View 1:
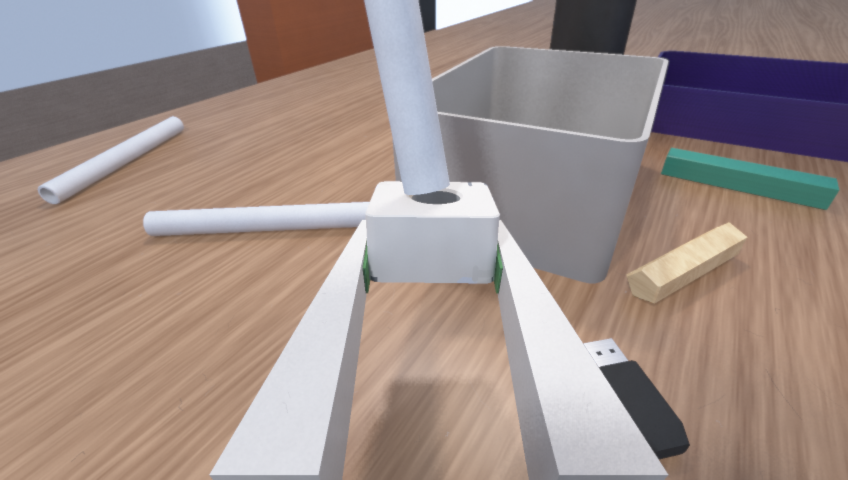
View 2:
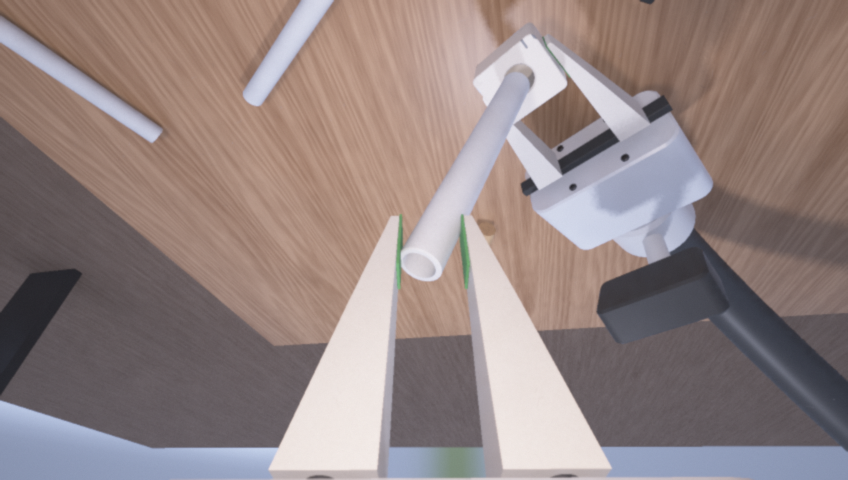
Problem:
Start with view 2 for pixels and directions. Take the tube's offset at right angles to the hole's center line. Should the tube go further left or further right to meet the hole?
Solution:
right
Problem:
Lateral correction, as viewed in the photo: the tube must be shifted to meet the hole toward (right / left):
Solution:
Right
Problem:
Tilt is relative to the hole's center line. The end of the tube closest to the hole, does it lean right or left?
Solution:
It leans right.
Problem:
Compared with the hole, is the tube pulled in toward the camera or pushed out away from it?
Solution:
Pushed out
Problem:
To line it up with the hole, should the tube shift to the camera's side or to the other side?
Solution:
the camera's side
